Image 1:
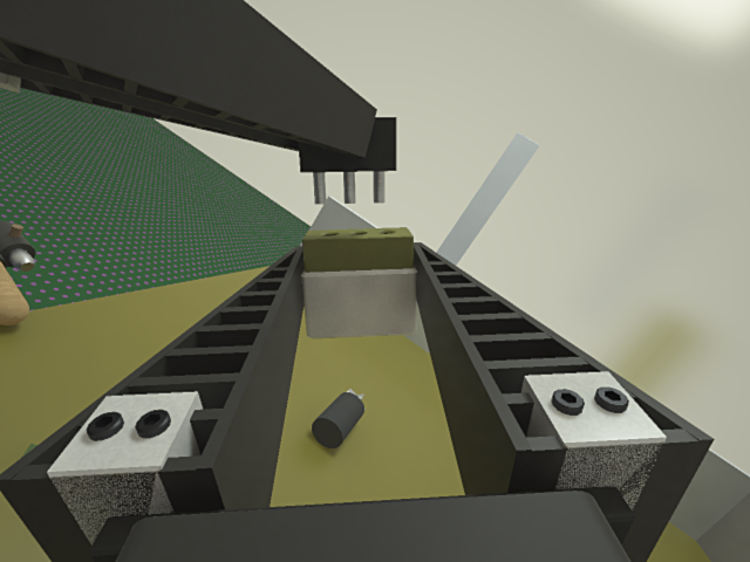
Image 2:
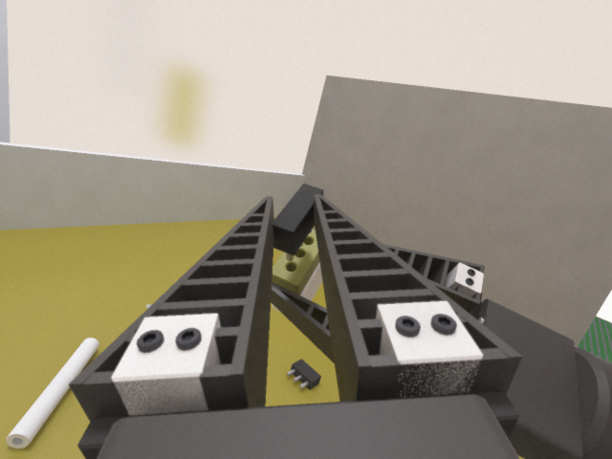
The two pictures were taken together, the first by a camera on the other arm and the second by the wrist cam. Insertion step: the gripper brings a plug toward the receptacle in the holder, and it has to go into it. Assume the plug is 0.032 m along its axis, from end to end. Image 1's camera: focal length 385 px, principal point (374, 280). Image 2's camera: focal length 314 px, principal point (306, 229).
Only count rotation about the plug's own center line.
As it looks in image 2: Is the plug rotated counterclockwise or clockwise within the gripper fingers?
clockwise
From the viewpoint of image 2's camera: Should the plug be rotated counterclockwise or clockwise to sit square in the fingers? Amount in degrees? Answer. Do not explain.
30° counterclockwise
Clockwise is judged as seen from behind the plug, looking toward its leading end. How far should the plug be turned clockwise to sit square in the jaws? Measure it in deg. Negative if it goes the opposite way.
-30
